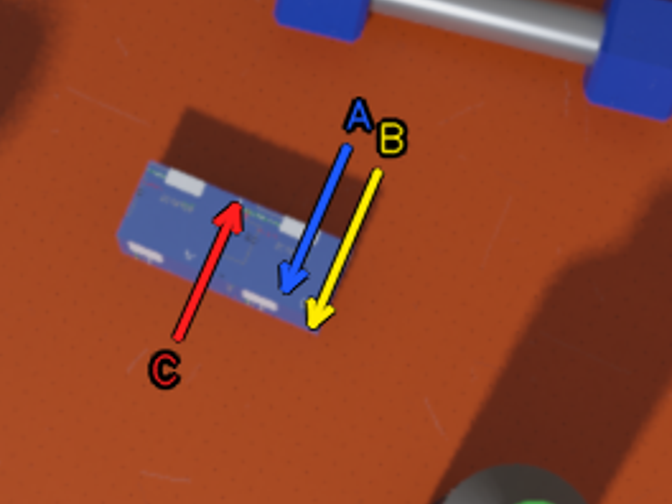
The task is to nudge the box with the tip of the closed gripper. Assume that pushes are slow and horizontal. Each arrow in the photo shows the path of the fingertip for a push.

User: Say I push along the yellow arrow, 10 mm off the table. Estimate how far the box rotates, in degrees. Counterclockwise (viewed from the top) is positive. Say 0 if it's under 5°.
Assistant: -40
